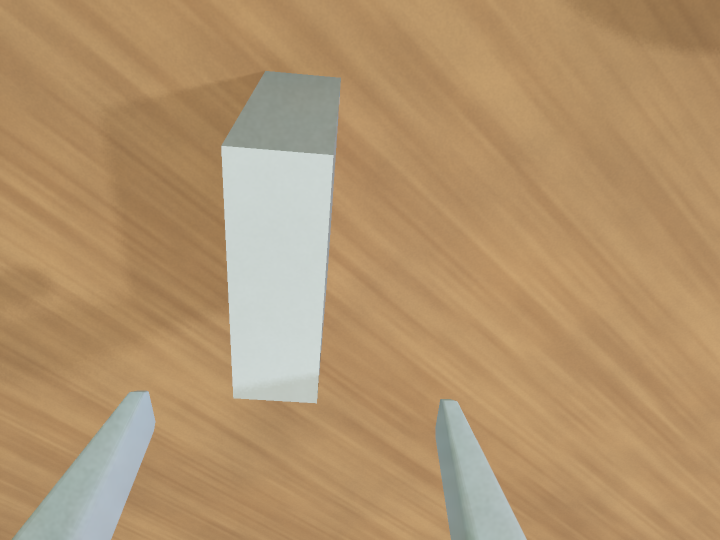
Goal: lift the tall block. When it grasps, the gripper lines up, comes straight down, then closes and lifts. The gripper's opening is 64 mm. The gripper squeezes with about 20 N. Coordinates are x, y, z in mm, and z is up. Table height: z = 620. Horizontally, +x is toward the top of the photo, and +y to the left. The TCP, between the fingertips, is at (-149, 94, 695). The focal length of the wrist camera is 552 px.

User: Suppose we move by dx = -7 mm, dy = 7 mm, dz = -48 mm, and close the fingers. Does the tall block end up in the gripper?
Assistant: Yes.

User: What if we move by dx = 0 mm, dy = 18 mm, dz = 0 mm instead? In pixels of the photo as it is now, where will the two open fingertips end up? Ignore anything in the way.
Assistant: (71, 407) and (357, 414)

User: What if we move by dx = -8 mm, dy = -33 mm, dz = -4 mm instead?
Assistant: (304, 416) and (571, 423)

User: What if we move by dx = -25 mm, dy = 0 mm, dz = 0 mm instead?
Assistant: (172, 477) and (430, 483)
